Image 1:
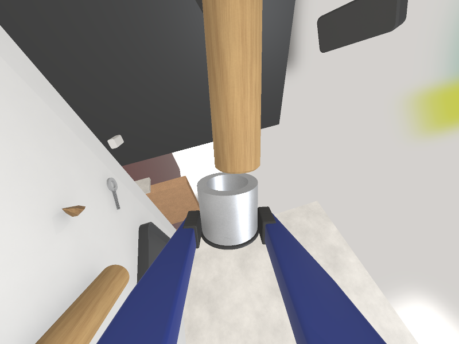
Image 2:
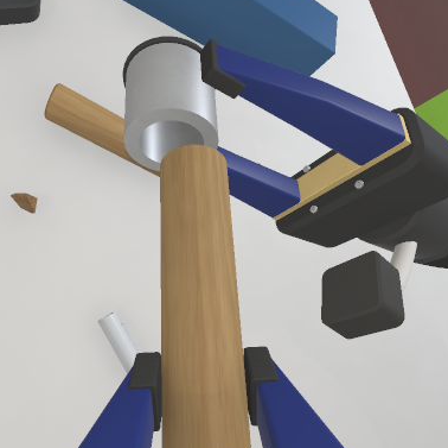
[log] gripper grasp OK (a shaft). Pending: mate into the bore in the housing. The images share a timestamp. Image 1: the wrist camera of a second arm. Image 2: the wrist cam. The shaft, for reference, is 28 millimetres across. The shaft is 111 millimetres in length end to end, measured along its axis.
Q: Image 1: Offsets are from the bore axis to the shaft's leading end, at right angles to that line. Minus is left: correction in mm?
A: -7 mm

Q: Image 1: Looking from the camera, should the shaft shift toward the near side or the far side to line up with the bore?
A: Far side

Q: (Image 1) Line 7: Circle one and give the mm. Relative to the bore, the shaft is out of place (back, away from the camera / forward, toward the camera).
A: Forward, toward the camera, 6 mm

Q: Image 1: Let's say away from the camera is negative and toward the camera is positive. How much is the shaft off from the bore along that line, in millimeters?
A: +6 mm
